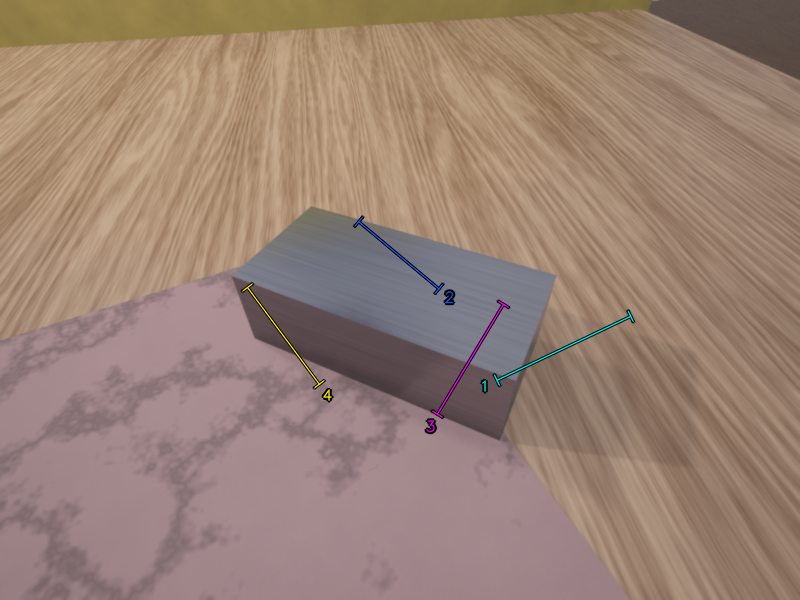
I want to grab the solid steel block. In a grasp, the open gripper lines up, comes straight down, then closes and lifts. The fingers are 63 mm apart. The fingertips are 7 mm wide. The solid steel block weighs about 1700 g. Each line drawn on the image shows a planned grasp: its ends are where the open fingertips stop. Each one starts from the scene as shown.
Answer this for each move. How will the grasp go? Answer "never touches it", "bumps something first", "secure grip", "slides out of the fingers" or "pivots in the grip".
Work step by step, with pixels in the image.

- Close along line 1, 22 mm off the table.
Open fingertips: (497, 380) and (630, 316)
Way in: a finger hits the solid steel block at (505, 363).
Answer: bumps something first

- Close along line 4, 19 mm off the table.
Open fingertips: (247, 287) and (319, 384)
Way in: clear.
The fingers overlap it by 18 mm from their tips.
They meet a corner or a slope.
That's too steep for friction to hold.
Answer: slides out of the fingers
